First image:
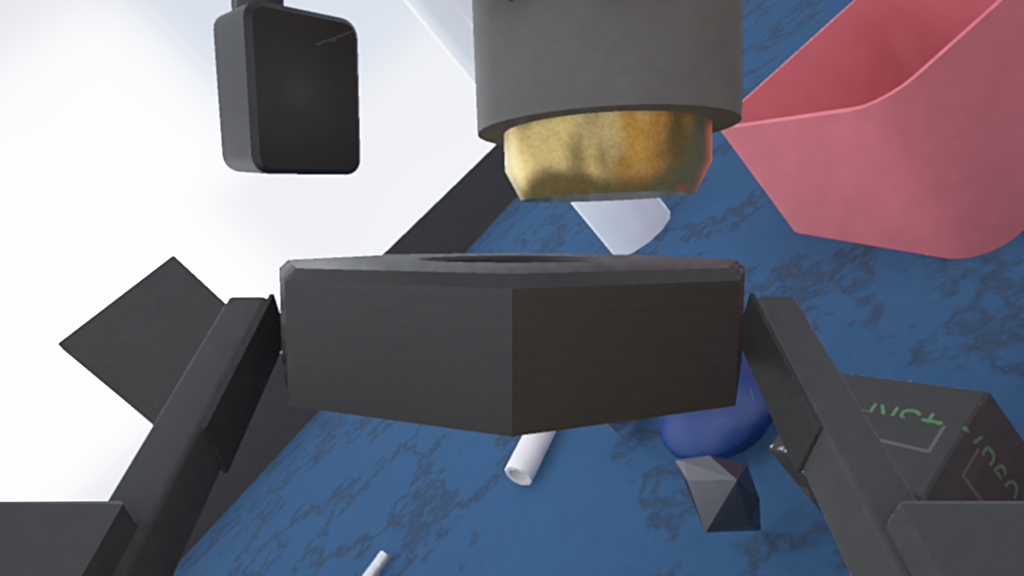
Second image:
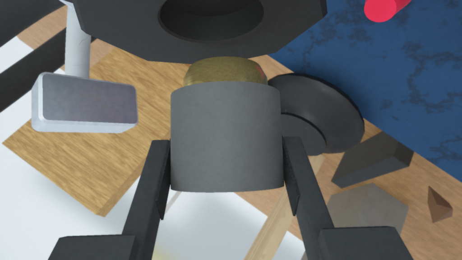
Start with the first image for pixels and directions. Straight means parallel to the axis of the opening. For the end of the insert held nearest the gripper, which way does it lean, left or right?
left
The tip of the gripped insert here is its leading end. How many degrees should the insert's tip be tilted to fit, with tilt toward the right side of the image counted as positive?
-2°
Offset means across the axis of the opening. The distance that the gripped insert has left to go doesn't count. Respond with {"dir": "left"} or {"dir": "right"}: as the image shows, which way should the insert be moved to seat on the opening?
{"dir": "left"}
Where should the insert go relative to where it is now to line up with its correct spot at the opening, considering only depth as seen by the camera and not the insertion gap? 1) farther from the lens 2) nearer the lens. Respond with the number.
1
